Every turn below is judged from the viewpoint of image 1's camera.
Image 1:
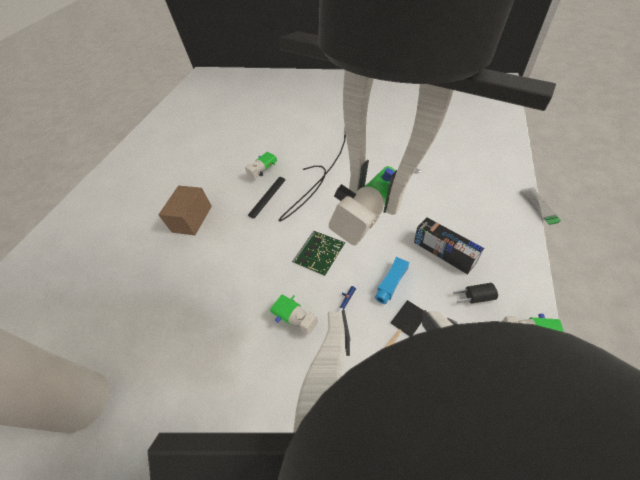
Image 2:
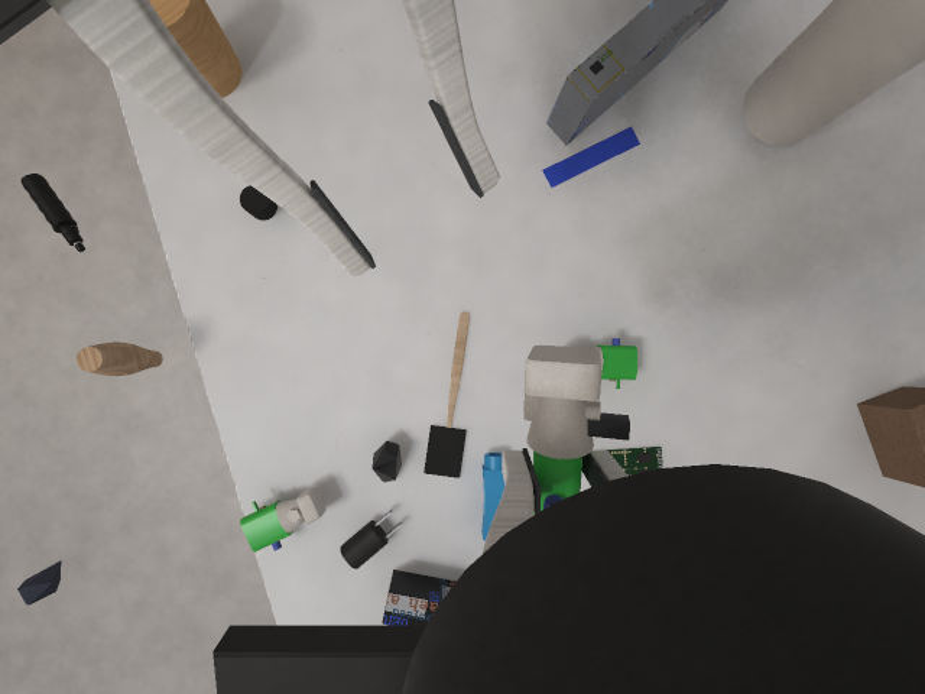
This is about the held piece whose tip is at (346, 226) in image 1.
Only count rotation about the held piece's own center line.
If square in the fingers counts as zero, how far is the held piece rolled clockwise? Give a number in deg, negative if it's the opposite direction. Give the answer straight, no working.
+15

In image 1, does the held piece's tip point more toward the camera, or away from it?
toward
